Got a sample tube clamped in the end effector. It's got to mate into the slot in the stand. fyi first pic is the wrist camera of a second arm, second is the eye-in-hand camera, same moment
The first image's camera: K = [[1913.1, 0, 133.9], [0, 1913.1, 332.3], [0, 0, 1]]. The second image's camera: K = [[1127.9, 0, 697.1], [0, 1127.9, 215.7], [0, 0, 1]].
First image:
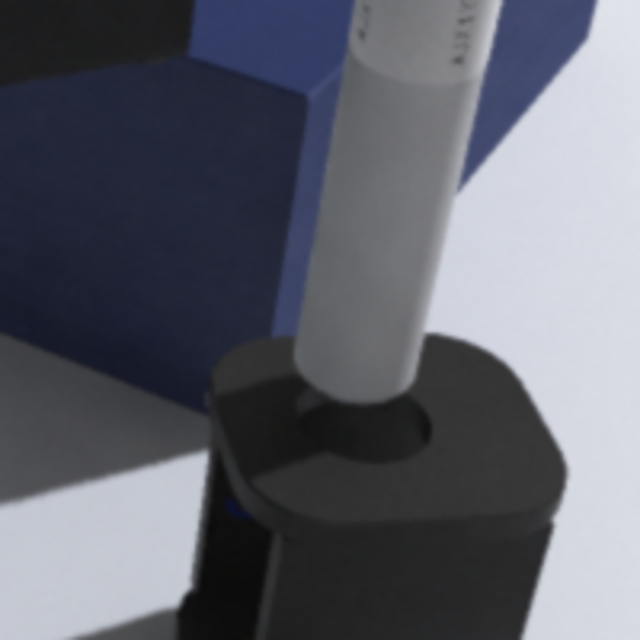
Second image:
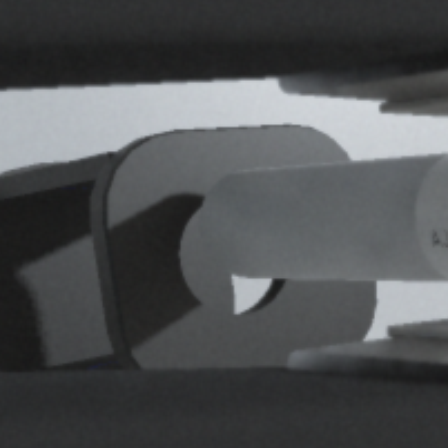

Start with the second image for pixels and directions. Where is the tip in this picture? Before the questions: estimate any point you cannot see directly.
(246, 224)
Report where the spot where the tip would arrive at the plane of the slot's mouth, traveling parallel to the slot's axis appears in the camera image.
(227, 226)
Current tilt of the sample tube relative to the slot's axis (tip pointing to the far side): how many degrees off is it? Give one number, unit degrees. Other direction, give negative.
1.1
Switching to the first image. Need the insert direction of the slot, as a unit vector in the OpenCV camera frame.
[-0.09, 0.81, 0.58]
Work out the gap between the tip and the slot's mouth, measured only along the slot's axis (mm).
5
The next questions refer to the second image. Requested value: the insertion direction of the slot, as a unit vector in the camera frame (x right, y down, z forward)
[-0.80, 0.09, 0.59]
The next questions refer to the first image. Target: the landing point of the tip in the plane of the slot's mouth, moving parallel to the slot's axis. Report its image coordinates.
(347, 399)
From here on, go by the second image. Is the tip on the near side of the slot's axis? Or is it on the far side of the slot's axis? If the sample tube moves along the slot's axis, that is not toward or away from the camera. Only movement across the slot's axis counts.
near side
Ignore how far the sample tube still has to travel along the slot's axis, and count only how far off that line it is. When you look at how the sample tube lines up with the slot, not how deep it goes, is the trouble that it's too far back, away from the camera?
No
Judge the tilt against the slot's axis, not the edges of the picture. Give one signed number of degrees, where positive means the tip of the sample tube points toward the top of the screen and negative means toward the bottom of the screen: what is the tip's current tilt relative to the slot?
3.6
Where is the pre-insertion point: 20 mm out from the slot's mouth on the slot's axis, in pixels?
(329, 244)
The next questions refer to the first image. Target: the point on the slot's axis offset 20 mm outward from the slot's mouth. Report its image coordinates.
(392, 274)
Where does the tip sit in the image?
(353, 367)
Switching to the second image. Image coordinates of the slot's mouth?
(237, 255)
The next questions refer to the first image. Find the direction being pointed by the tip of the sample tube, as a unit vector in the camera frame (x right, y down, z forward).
[-0.08, 0.77, 0.63]
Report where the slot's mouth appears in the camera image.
(363, 419)
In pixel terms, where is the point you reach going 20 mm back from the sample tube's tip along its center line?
(381, 226)
